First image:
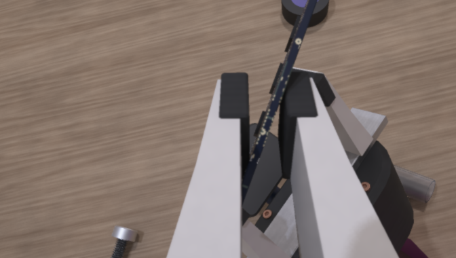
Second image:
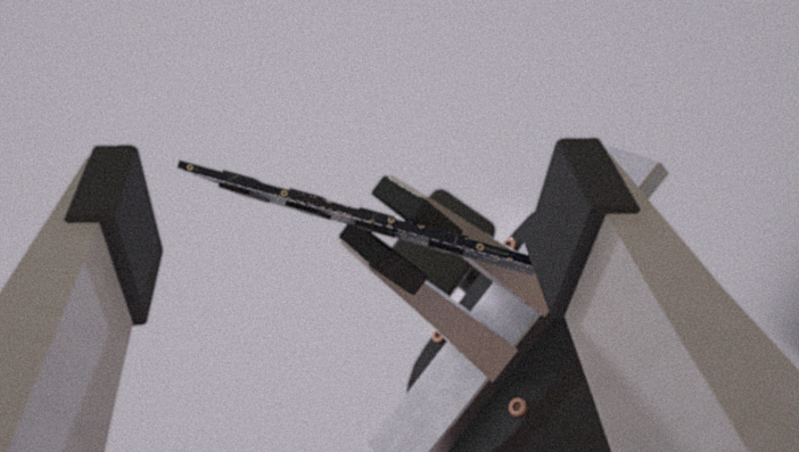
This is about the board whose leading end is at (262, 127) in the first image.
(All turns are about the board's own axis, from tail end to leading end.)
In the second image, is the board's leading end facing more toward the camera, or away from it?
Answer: Toward

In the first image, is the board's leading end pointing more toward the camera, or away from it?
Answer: Away

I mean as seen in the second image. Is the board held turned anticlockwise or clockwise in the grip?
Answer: Anticlockwise
